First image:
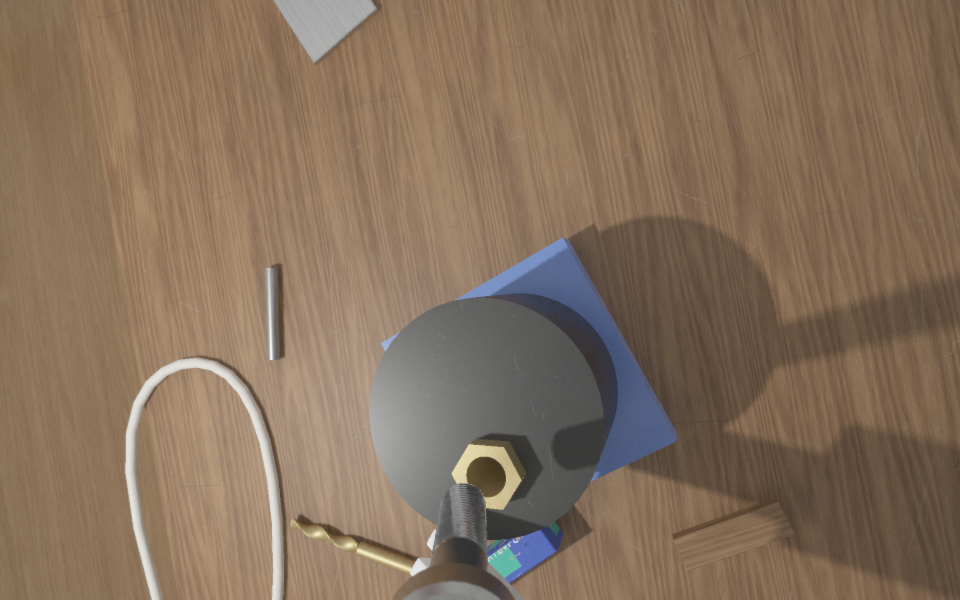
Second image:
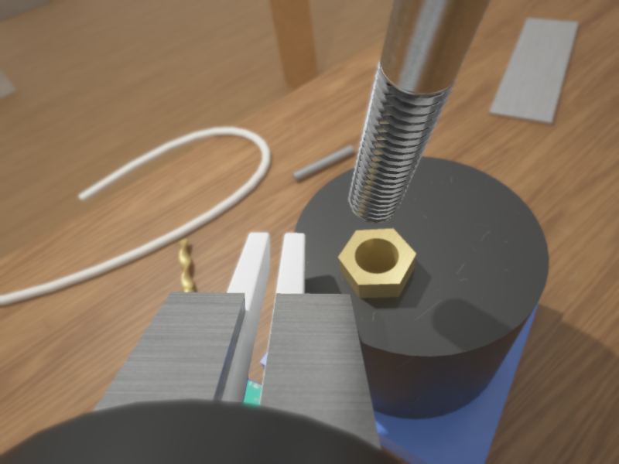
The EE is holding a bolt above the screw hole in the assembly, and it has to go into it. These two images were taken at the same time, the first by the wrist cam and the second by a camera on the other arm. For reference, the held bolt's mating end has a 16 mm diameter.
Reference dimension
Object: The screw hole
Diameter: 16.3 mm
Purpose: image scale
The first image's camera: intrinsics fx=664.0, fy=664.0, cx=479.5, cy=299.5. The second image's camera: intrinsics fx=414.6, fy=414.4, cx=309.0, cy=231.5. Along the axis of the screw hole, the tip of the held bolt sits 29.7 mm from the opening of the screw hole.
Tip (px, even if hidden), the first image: [463, 504]
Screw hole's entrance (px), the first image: [485, 476]
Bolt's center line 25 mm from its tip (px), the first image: [461, 529]
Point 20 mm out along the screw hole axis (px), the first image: [471, 492]
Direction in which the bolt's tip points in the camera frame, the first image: [0.00, 0.00, 1.00]
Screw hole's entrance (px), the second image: [376, 255]
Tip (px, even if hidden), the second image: [373, 201]
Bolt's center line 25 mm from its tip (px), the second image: [389, 153]
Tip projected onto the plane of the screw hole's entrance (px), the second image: [374, 256]
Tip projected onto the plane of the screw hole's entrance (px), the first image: [486, 479]

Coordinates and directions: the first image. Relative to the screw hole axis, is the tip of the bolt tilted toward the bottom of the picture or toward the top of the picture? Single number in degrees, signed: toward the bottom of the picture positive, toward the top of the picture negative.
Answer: 2

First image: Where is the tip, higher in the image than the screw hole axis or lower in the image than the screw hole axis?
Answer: Lower

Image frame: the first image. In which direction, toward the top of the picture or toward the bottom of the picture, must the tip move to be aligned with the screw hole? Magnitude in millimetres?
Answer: 1.0 mm up

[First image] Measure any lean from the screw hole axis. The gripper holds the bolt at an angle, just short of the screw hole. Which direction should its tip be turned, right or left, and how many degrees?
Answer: Right, 16 degrees

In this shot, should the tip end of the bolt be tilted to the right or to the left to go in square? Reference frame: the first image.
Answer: It should be tilted to the right.

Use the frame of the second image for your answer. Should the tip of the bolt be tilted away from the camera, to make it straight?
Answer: No
